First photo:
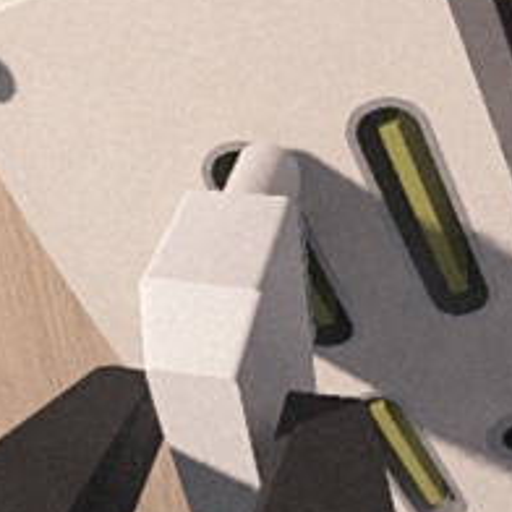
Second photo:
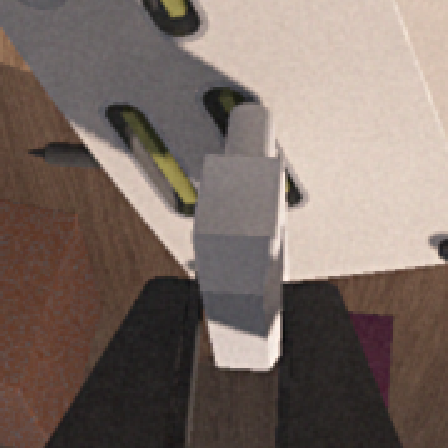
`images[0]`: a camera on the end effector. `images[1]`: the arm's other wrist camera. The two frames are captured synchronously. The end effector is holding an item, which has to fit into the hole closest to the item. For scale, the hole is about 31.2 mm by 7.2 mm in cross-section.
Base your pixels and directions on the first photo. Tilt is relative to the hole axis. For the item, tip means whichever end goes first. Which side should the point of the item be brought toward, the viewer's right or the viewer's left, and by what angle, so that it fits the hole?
The viewer's left, 3°
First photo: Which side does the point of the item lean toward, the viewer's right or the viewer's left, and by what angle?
The viewer's right, 3°
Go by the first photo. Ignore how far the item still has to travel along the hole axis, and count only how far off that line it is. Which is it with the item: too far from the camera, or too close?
Too close to the camera, 2 mm.
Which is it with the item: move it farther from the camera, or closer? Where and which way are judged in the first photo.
Move it farther from the camera, 2 mm.
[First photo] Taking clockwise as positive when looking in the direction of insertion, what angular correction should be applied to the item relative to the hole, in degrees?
-20°
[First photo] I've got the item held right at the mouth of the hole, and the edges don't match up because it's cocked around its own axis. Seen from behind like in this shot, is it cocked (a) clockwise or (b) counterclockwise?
a
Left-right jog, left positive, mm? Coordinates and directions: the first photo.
-1 mm
